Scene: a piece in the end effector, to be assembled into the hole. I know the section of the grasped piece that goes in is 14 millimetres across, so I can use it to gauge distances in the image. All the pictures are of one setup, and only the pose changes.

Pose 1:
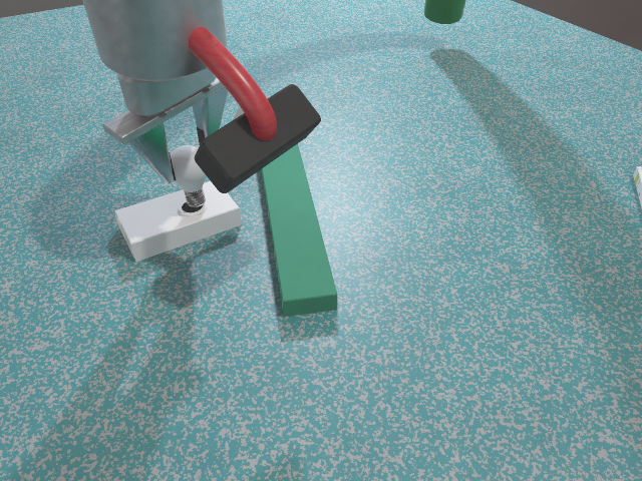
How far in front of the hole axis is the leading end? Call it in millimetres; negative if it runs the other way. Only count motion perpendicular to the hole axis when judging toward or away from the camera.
-1.4

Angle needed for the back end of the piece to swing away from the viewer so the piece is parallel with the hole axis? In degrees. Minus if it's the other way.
1
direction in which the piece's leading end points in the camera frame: [0.03, 0.74, 0.68]

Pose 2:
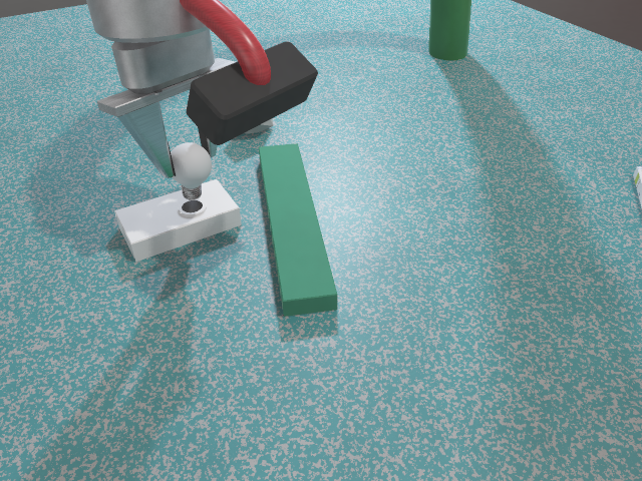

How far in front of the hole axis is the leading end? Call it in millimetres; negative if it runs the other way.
2.3

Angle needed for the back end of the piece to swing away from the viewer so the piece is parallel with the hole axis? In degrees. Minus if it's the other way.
18
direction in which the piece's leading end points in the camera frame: [-0.14, 0.54, 0.83]

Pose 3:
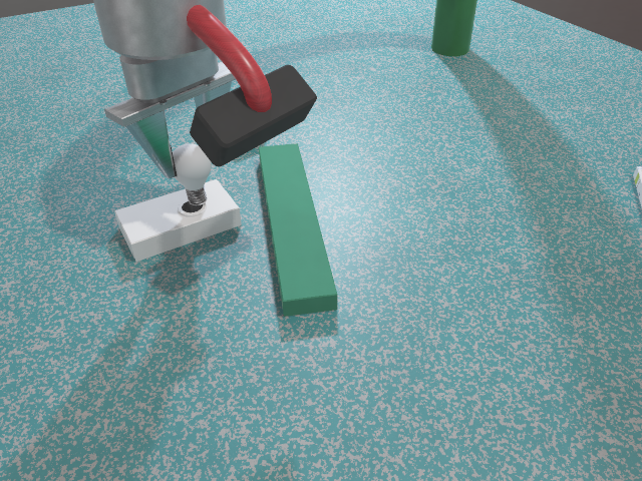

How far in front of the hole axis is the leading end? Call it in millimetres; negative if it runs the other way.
-3.4

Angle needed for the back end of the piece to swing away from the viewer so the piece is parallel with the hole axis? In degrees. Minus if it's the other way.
1
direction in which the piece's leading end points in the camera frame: [0.02, 0.75, 0.66]
